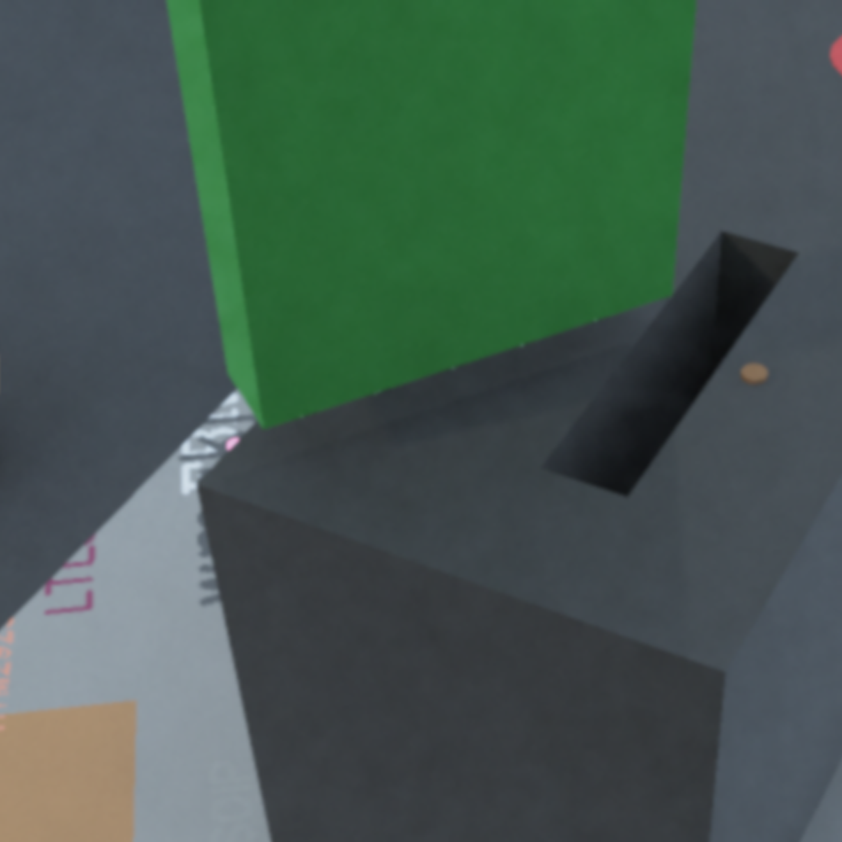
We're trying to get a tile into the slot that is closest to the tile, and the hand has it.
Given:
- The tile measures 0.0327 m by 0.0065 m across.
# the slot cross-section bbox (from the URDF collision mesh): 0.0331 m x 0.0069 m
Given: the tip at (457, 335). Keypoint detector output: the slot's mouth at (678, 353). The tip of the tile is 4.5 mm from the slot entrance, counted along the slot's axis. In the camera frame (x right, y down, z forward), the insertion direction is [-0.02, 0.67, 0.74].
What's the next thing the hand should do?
Tilt the tile's upper end 2.4° farther from the camera, pivoting on its tip. Twist it 35.1° counterclockwise, as seen from its upper end. Move the tile 16.5 mm right and 3.9 mm farther from the camera. Then push it straight in.

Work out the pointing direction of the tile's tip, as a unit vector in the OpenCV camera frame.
[-0.04, 0.63, 0.77]

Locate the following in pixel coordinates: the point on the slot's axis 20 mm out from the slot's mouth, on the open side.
(691, 115)

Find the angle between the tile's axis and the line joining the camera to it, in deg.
50.6°

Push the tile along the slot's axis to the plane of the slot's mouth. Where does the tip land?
(459, 384)

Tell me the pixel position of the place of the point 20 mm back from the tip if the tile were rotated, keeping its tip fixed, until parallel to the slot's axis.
(442, 82)
